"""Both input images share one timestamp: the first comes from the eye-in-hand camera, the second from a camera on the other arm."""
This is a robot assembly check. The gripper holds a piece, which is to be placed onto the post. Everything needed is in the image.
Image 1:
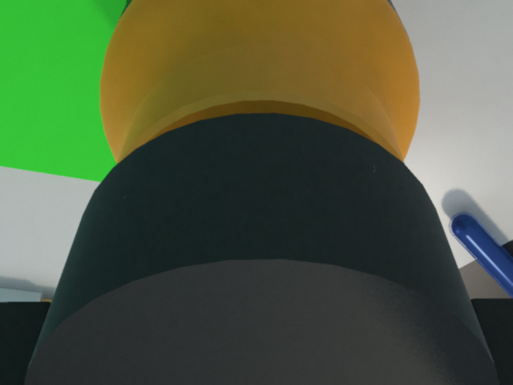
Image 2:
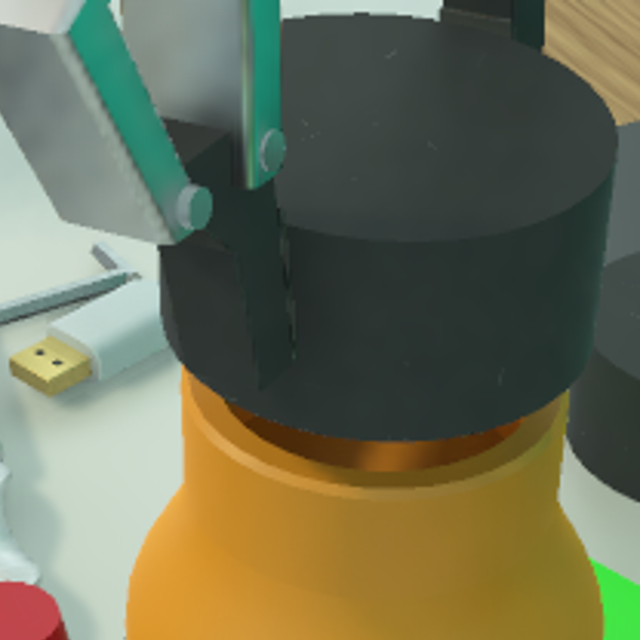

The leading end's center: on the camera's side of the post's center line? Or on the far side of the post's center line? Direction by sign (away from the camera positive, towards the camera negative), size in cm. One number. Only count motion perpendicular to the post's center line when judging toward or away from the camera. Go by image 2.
+0.02
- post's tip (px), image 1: [260, 231]
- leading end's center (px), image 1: [260, 269]
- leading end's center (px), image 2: [380, 315]
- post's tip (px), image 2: [377, 375]
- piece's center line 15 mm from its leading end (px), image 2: [384, 217]
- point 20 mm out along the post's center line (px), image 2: [382, 248]
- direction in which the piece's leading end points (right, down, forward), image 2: [-0.09, 0.70, 0.71]
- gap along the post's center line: 0.96 cm
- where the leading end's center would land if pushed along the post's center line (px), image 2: [377, 375]
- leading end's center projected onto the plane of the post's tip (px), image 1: [259, 231]
